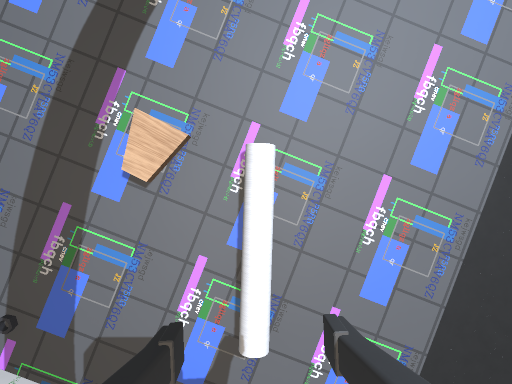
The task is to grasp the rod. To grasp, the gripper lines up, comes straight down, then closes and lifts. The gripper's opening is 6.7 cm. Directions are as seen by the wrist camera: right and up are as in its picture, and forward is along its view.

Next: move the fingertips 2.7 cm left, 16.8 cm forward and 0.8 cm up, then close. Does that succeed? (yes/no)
no

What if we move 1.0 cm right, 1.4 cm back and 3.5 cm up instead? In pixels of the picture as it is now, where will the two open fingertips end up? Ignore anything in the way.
(200, 277) and (354, 269)

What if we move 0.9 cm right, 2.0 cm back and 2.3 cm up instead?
(193, 308) and (355, 300)

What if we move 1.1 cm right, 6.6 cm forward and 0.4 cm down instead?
(223, 298) and (318, 294)

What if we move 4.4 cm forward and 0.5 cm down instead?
(200, 313) and (307, 307)
